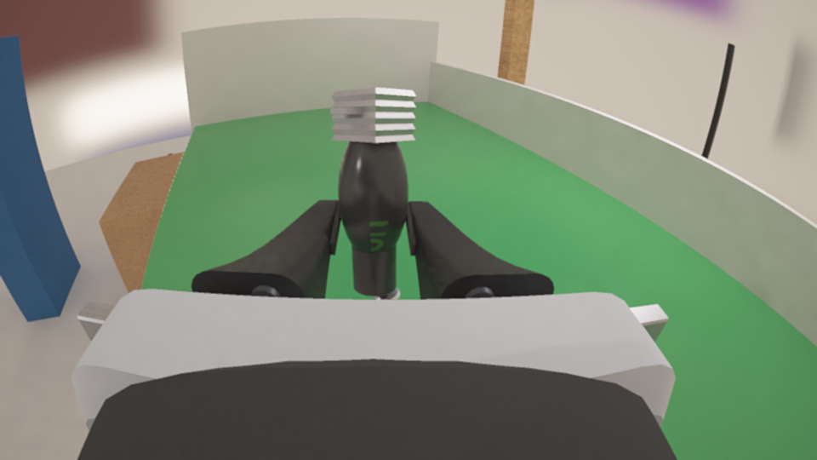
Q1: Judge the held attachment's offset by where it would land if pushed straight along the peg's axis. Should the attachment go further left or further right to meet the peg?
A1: right

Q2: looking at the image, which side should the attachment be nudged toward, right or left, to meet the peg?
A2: right

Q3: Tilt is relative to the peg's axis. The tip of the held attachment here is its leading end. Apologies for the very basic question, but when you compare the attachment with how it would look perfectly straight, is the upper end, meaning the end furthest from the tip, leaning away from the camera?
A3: Yes
